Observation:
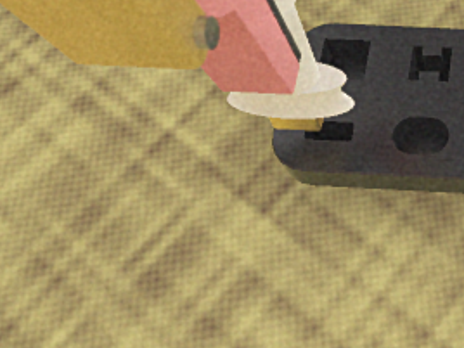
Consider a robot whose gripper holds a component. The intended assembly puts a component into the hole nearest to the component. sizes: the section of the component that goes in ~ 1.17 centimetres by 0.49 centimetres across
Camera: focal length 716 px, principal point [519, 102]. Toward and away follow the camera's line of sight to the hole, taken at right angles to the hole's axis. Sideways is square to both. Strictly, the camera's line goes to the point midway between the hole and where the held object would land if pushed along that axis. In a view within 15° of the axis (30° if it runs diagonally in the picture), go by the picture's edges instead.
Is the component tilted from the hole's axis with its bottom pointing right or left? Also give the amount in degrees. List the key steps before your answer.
Bottom at [299, 121]
10 mm back along its center line: [289, 98]
If it were straight, that would be at [287, 102]
The difference has a component of 3.7 px right
At about 4.49 px/mm, that's 3.7 / 4.49 = 0.8 mm
Its top leans asin(0.8 / 10) = 5° that way, so its bottom points left
Answer: Left, 5 degrees
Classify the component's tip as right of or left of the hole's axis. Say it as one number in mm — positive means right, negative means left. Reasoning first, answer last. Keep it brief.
Bottom at [299, 121], hole at [329, 130]
Gap along the axis ≈ 8.2 mm
Pushed straight in, it lands at [308, 136]
Its miss has a component of 21.2 px left
Scale that way ≈ 4.07 px/mm
Offset = 21.2 / 4.07 = 5.2 mm
Answer: -5.2
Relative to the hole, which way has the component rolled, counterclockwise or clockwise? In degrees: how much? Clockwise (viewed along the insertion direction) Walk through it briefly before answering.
Across its bottom, its midline runs from [276, 120] to [322, 123]
Matched to the hole, that would run from [276, 120] to [322, 123]
So it's rolled about 0°
Answer: 0 degrees
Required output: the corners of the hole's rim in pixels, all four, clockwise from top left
[307, 120], [355, 122], [351, 141], [303, 139]
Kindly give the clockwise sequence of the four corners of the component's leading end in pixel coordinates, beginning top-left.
[278, 112], [324, 115], [320, 131], [274, 128]
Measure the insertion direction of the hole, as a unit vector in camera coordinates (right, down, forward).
[0.00, 0.47, 0.88]
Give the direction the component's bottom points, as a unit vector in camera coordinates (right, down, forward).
[-0.02, 0.58, 0.82]
